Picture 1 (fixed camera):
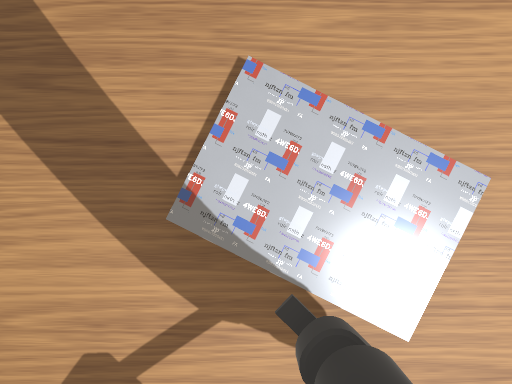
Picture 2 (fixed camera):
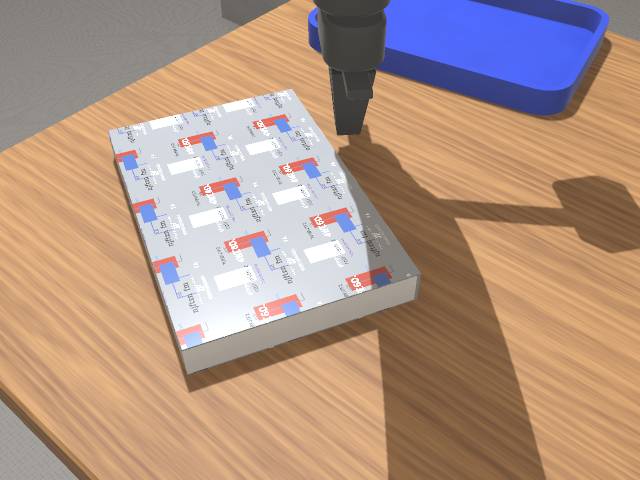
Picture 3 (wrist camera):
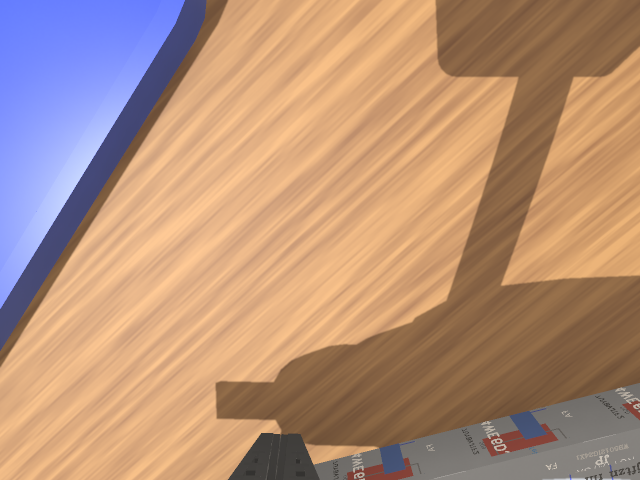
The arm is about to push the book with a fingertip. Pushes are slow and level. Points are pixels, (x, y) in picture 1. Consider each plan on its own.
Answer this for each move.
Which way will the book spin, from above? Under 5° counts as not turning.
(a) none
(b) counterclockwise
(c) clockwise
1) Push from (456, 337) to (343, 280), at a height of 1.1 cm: c
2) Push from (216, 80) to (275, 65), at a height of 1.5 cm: c
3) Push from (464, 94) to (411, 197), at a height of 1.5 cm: c
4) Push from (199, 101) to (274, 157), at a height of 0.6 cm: a
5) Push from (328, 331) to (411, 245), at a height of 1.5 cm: b
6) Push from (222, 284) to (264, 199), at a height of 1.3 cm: c
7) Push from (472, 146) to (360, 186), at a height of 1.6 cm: c
